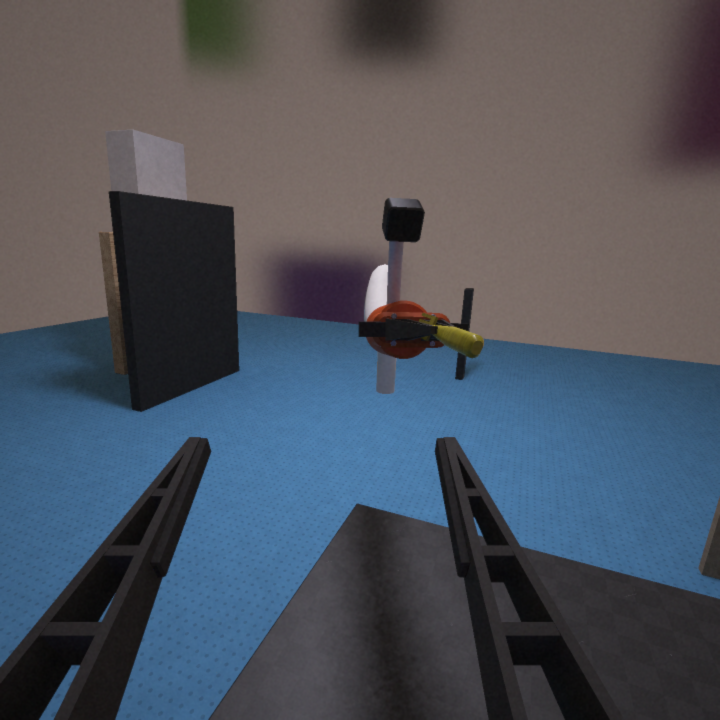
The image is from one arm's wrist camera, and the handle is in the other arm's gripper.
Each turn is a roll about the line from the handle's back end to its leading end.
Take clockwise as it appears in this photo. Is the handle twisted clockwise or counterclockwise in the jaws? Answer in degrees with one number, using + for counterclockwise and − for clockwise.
-20.8
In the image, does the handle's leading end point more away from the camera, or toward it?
Toward
